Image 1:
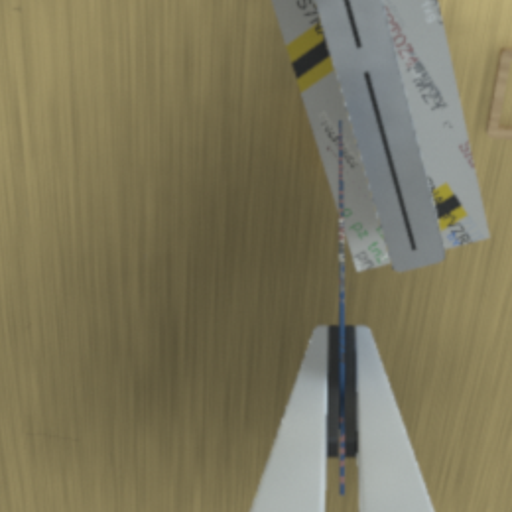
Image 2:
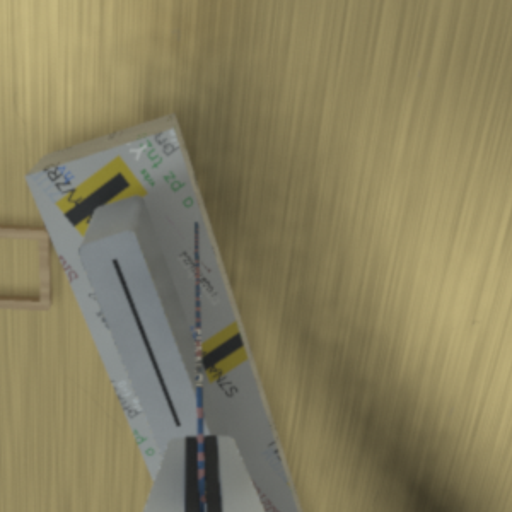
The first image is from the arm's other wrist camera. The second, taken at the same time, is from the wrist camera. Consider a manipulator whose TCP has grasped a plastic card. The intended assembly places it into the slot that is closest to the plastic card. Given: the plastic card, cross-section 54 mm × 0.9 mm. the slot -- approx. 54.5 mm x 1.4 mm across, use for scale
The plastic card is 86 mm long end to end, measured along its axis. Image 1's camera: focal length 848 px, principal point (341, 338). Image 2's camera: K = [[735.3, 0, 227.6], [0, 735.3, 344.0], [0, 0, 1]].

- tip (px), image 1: (340, 215)
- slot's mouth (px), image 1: (391, 166)
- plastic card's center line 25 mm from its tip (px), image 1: (340, 253)
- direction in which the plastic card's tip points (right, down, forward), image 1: [-0.01, -0.52, 0.86]
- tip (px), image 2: (199, 320)
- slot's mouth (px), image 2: (148, 347)
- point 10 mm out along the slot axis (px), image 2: (146, 363)
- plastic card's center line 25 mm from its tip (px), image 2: (200, 363)
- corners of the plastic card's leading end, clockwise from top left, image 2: (194, 226), (198, 226), (203, 404), (200, 404)
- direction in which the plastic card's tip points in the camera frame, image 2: [-0.04, -0.43, 0.90]
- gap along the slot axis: 8.5 mm
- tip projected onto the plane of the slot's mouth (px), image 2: (198, 308)
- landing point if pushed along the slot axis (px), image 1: (340, 203)
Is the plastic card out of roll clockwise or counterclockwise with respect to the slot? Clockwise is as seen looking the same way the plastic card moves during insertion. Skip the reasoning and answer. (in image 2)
clockwise
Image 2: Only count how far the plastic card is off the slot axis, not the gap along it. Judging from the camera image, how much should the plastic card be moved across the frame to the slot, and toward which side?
13.7 mm toward the left
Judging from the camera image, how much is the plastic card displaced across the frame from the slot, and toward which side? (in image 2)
13.7 mm toward the right
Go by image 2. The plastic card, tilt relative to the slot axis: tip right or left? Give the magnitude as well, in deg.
0.8 degrees right
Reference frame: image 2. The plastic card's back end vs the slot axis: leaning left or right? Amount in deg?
0.8 degrees left
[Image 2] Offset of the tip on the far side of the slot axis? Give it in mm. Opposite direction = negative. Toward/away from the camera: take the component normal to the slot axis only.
-12.3
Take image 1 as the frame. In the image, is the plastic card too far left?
Yes
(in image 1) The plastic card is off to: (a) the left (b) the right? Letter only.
a
